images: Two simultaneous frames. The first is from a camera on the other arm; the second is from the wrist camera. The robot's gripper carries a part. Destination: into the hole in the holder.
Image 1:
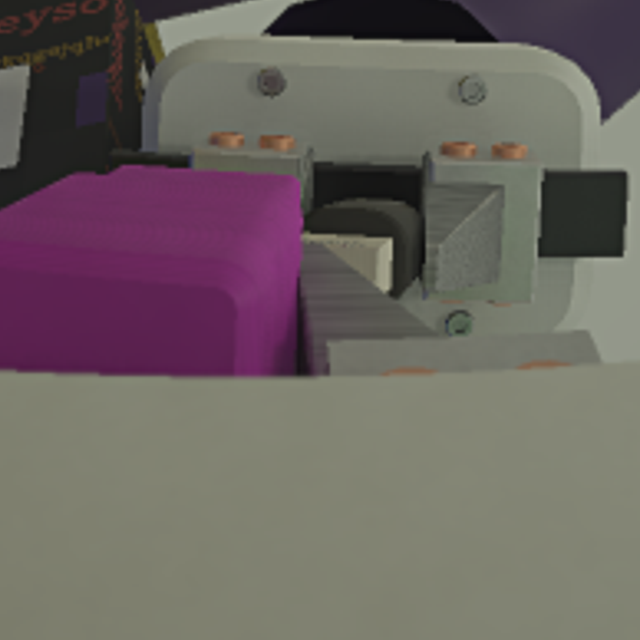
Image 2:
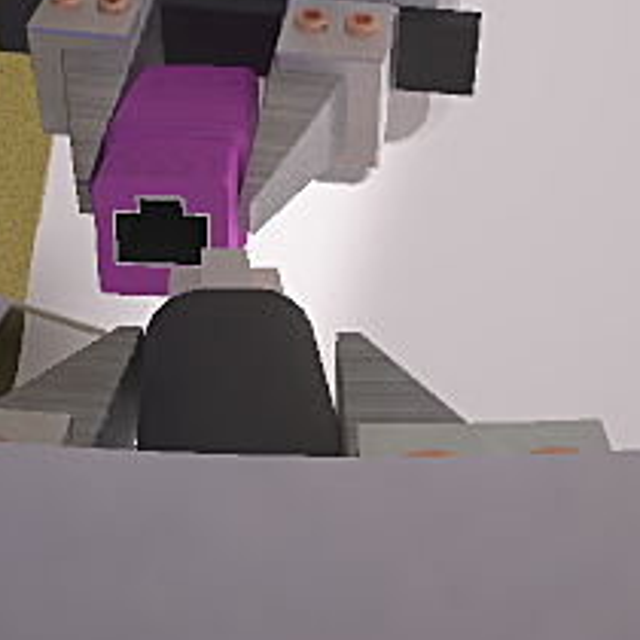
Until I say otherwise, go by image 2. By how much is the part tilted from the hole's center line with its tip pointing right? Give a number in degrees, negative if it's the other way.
-4.7

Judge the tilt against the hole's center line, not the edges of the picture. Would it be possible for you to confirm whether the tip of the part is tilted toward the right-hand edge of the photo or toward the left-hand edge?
It is tilted toward the left-hand edge.

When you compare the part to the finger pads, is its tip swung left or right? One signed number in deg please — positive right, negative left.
-6.3

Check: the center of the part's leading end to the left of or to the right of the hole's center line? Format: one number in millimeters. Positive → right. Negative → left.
8.8

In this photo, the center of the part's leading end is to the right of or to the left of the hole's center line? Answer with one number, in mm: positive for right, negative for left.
8.8

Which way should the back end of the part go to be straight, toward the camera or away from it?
Away from the camera, by 7.6°.

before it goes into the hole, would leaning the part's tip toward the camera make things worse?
no

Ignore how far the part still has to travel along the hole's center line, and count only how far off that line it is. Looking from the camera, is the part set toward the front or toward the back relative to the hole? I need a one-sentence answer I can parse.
It is set toward the front.
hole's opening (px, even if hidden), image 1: (203, 258)
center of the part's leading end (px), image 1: (328, 272)
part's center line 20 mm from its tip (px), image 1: (352, 257)
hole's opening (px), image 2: (161, 239)
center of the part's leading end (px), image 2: (224, 295)
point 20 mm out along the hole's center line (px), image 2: (140, 310)
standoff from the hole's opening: 28.1 mm
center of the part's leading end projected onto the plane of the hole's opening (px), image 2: (241, 194)
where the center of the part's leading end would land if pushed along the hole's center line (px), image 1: (312, 333)

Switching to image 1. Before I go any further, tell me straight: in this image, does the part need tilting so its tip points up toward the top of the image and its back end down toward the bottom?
No
